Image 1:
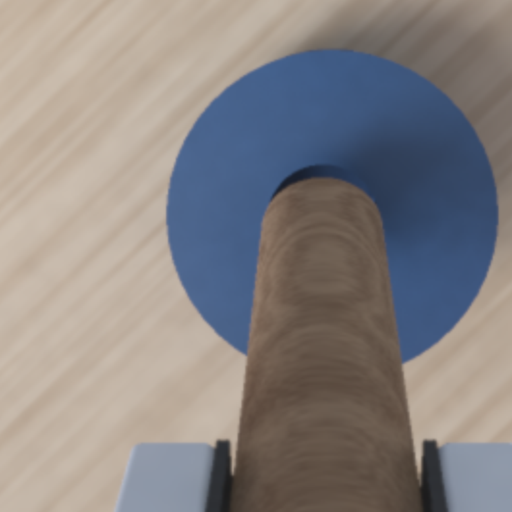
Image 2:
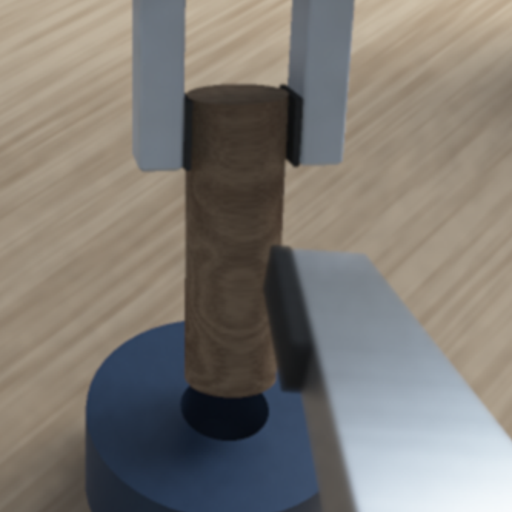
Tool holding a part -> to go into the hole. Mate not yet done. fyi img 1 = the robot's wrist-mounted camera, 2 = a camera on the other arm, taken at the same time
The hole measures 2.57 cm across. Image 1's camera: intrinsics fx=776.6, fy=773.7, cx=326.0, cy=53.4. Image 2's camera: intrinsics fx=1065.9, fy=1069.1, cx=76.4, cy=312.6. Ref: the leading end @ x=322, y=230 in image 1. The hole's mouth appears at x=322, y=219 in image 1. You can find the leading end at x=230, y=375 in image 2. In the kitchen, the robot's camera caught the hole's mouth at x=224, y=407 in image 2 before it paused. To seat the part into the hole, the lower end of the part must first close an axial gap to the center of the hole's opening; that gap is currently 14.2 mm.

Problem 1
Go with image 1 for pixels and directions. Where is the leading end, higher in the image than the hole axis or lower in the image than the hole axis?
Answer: Higher
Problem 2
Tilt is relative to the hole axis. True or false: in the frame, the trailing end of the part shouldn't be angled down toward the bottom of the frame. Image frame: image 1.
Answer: True
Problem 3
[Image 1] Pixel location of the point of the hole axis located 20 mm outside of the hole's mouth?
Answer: x=322, y=242
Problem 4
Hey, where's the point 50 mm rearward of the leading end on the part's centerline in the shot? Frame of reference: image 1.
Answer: x=324, y=418
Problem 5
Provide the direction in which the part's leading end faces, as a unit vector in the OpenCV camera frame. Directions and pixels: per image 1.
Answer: [-0.01, -0.36, 0.93]
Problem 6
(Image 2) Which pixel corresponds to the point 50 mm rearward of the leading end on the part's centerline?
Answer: x=234, y=204
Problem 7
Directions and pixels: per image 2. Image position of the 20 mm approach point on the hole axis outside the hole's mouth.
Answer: x=231, y=358
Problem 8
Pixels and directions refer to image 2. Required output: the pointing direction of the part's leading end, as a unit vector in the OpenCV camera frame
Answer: [0.03, 0.92, 0.39]
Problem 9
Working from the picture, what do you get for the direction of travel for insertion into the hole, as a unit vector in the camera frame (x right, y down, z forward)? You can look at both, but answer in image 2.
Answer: [0.00, 0.73, 0.68]
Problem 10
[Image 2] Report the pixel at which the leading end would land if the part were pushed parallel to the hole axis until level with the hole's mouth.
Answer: x=225, y=409
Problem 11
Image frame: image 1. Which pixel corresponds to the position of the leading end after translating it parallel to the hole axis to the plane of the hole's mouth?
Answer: x=322, y=215
